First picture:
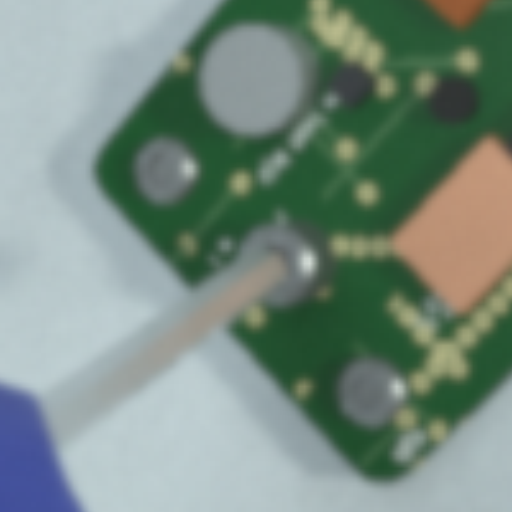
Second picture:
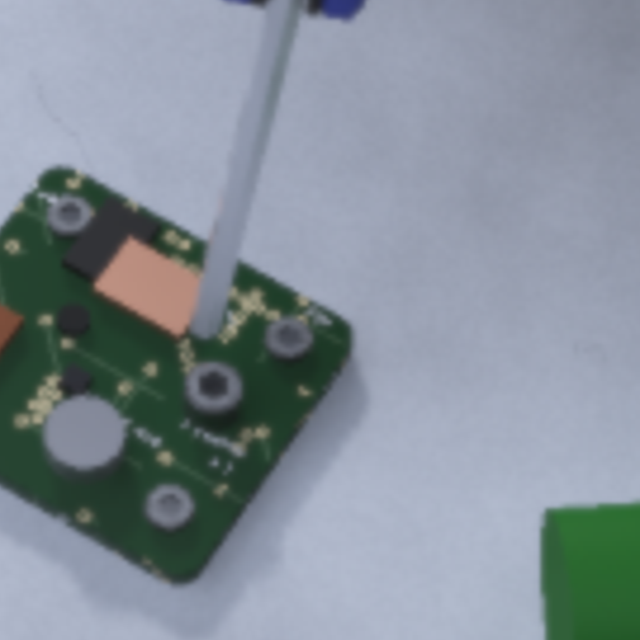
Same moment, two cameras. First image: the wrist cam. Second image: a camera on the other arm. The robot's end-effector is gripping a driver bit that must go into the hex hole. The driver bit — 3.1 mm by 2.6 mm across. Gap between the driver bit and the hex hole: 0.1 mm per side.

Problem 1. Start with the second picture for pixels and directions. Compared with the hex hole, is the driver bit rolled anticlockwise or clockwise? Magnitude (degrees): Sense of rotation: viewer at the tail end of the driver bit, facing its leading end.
Hard to tell from this view: somewhere between 20° clockwise and 9° anticlockwise. I'd look again from closer, or from another side.

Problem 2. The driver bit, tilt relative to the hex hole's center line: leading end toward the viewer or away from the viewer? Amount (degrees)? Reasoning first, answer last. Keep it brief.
If it were straight, the driver bit would be seen about 29° from end-on
It's seen about 37° from end-on
Its tail end leans 37 - 29 = 8° away from the viewer, so its leading end points toward the viewer
Final answer: toward, 8°

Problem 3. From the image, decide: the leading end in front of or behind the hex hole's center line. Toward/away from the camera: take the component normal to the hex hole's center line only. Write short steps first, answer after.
The second picture: leading end at (204, 327), hex hole at (213, 385)
The first picture: leading end at (266, 267), hex hole at (272, 266)
Let g be the gap along the axis, d the offset away from the second picture's camera, and s the offset to the right in the second picture
s ≈ -1.4 mm
In the second picture it looks 5.3 mm out along the axis: 0.46 g + 0.89 d + 0.01 s = 5.3
In the first picture it looks 0.4 mm out along the axis: 0.43 g - 0.77 d + 0.46 s = 0.4
Solving: g = 6.8 mm, d = 2.4 mm
Final answer: behind

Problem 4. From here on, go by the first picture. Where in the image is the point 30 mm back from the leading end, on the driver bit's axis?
(88, 396)

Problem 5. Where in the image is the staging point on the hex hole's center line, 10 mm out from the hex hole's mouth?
(208, 280)

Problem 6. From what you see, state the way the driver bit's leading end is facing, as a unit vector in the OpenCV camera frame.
[0.45, -0.15, 0.88]

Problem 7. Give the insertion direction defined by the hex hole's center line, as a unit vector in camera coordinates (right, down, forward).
[0.56, -0.03, 0.83]

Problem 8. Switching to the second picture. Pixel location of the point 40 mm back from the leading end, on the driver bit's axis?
(275, 39)

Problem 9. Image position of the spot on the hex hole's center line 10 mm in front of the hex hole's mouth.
(218, 335)

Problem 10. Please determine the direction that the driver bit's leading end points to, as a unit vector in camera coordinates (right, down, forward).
[-0.11, 0.52, 0.85]

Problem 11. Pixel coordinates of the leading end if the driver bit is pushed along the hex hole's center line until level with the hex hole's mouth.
(200, 361)

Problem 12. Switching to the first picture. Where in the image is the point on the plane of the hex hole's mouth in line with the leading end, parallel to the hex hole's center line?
(309, 258)
